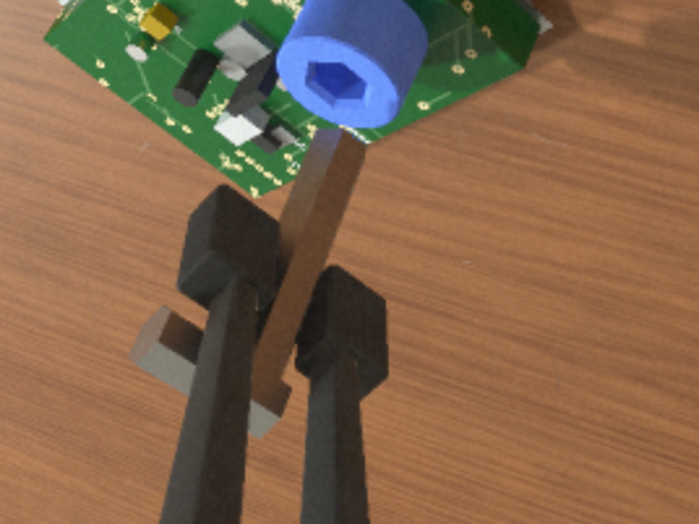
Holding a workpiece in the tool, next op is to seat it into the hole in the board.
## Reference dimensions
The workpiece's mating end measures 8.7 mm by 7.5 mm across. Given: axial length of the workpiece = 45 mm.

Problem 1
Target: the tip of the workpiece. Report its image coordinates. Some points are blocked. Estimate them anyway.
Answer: [340, 144]
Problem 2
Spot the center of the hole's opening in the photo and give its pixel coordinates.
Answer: [337, 85]
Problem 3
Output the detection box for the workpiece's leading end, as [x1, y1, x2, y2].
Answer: [317, 128, 364, 159]
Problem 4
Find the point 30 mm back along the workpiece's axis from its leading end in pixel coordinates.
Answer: [271, 321]
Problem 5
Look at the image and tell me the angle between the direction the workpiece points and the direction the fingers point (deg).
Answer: 28°
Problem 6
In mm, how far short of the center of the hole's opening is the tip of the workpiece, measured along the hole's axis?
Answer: 7.6 mm
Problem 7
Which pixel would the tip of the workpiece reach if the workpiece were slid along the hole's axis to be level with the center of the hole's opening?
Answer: [360, 103]
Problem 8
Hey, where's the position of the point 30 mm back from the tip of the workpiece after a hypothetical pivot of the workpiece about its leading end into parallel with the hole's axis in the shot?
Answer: [257, 322]
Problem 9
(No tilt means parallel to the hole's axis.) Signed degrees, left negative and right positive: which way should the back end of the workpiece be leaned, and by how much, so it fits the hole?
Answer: -3°
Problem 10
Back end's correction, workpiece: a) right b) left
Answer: b
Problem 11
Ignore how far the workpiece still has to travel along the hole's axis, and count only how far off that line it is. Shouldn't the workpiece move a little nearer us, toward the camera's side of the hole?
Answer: Yes
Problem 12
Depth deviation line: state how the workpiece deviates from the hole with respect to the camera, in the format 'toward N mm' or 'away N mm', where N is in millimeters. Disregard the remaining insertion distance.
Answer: away 1.5 mm
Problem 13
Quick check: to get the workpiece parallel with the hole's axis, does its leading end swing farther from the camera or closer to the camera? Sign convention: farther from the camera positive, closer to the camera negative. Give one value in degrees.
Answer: -4
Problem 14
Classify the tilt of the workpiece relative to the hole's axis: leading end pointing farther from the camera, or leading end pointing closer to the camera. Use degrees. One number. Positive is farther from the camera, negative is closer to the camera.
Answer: 4
